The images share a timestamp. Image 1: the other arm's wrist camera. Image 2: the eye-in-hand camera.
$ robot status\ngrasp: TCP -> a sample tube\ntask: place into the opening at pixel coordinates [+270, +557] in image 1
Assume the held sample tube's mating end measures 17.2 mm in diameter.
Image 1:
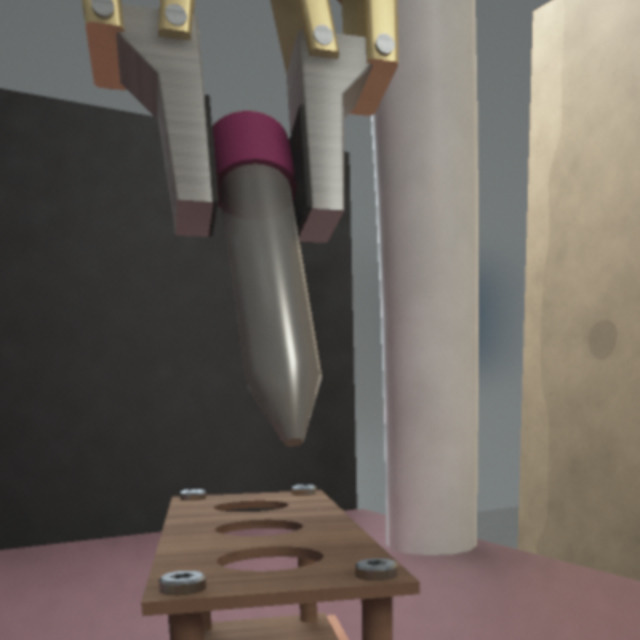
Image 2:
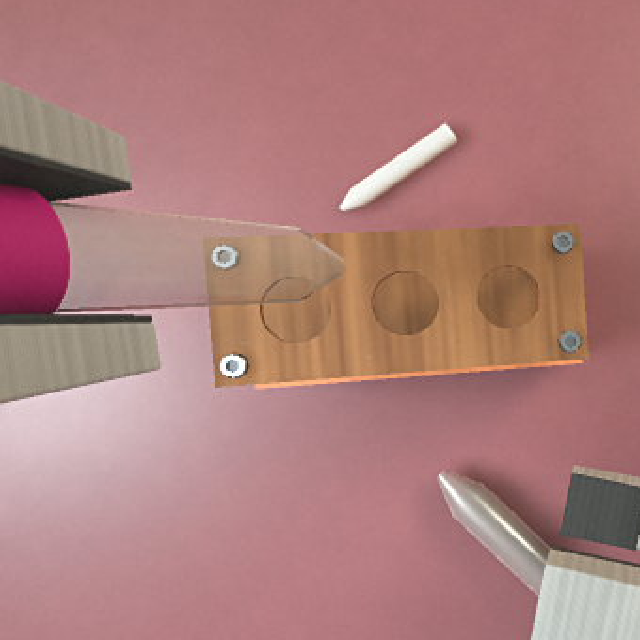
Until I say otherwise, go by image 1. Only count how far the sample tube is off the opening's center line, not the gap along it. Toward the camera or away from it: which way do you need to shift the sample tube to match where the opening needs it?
Toward
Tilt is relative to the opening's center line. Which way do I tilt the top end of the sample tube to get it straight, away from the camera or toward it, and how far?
Toward the camera, 28 degrees
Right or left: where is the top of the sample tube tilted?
left
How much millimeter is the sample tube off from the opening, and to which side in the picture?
5.5 mm to the right
